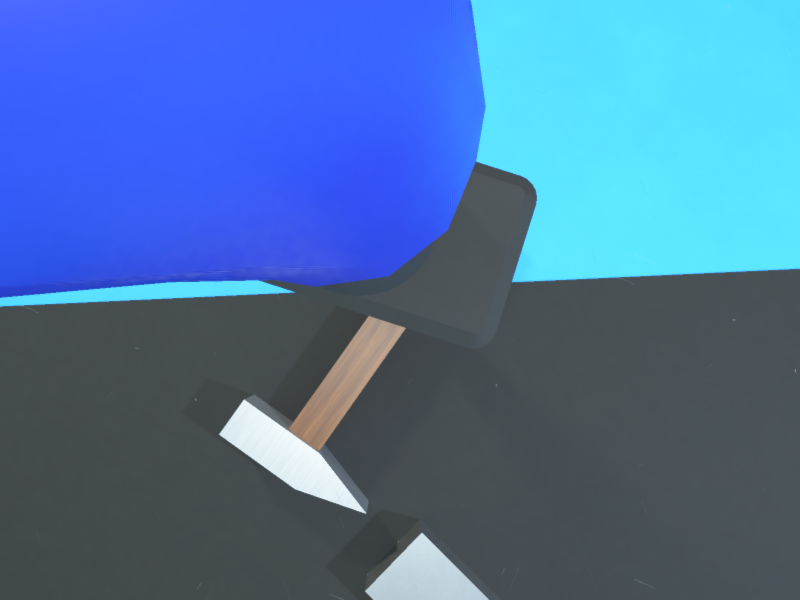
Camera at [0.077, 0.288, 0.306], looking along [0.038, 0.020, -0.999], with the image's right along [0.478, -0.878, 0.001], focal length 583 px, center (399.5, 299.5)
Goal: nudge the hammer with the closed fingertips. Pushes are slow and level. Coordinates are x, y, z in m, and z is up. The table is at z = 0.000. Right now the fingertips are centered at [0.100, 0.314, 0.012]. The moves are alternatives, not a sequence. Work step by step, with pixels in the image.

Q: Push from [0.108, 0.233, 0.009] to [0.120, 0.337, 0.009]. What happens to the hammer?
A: Center of mass: [300, 436]
Path: [524, 323] to [357, 206]
Looking along the push, its line passes 0.112 m right of the center of mass.
Pushing on the right turns it counterclockwise.
Answer: It slides, and turns counterclockwise by about 30° (seen from above).

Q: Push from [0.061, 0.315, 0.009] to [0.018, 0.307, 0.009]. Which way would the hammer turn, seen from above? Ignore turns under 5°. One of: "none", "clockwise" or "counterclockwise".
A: Center of mass: [300, 436]
Path: [338, 329] to [310, 410]
The line of the push goes through the center of mass.
The fingertip meets that side 74° from head-on, so it slides along it, and the force ends up left of the center of mass.
That turns it clockwise.
Answer: clockwise

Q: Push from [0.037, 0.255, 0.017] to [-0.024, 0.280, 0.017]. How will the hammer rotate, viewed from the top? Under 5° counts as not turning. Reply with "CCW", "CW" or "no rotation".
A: Center of mass: [300, 436]
Path: [420, 429] to [314, 514]
Looking along the push, its line passes 0.034 m left of the center of mass.
Pushing on the left turns it clockwise.
Answer: CW

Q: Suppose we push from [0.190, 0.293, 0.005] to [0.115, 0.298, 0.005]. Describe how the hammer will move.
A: Center of mass: [300, 436]
Path: [494, 131] to [418, 251]
The line of the push goes through the center of mass.
That leaves almost no lever to turn it.
Answer: It slides along with almost no turn.

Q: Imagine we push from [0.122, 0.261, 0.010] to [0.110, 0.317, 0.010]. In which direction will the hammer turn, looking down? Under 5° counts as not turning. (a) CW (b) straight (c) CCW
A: Center of mass: [300, 436]
Path: [487, 273] to [380, 242]
Looking along the push, its line passes 0.105 m right of the center of mass.
Pushing on the right turns it counterclockwise.
Answer: c

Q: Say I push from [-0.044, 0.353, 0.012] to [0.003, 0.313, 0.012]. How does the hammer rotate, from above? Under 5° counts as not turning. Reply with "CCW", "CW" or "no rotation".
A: Center of mass: [300, 436]
Path: [167, 477] to [285, 431]
Looking along the push, its line passes 0.005 m left of the center of mass.
Pushing on the left turns it clockwise.
Answer: CW
